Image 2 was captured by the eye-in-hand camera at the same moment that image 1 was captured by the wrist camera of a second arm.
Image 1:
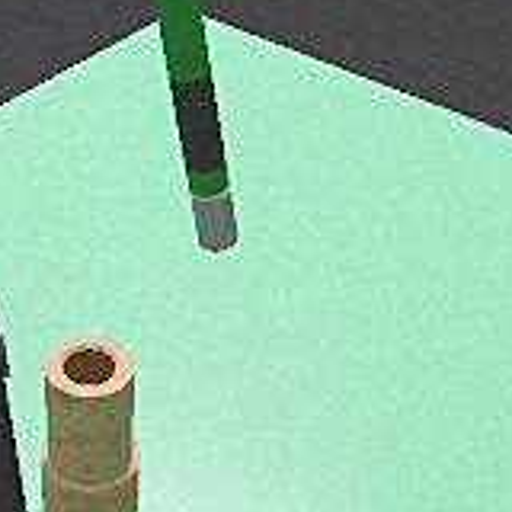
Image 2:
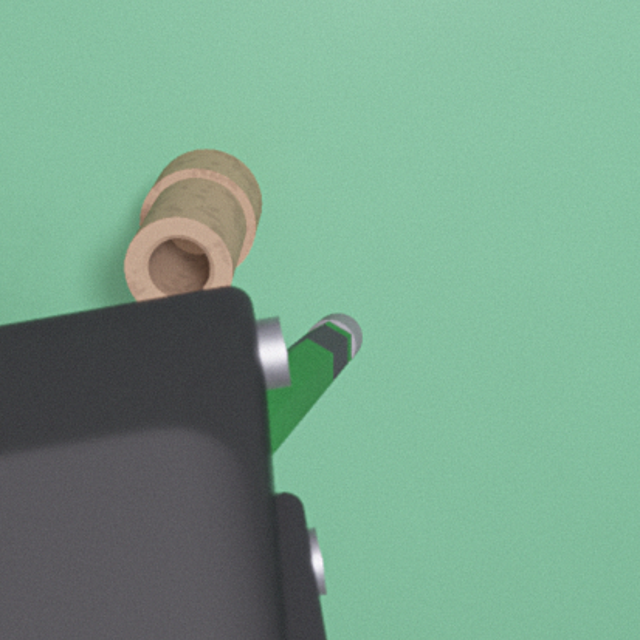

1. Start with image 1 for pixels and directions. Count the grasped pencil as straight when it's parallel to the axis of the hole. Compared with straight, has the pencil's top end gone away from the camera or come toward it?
Away
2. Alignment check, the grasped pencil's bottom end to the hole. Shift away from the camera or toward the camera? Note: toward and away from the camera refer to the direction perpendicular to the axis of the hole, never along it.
toward
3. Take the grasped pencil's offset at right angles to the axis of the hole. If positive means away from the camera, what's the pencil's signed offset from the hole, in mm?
+16 mm
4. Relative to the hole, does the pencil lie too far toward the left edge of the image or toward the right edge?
It lies too far toward the right edge.
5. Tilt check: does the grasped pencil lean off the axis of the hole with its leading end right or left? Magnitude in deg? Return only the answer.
right, 12°
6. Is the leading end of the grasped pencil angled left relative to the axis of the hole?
no
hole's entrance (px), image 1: (89, 364)
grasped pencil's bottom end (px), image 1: (219, 244)
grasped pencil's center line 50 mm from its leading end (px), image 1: (183, 37)
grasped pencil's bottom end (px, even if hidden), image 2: (338, 336)
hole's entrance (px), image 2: (178, 269)
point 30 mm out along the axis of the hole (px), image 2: (156, 319)
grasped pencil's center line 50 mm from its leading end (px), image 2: (300, 374)
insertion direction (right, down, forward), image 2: [0.12, -0.34, 0.93]
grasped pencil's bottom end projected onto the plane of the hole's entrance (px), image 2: (341, 293)
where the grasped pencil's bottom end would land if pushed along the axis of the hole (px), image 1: (211, 325)
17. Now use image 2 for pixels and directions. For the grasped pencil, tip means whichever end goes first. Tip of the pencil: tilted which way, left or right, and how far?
8° to the right
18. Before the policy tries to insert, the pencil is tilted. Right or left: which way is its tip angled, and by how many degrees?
Right, 8 degrees
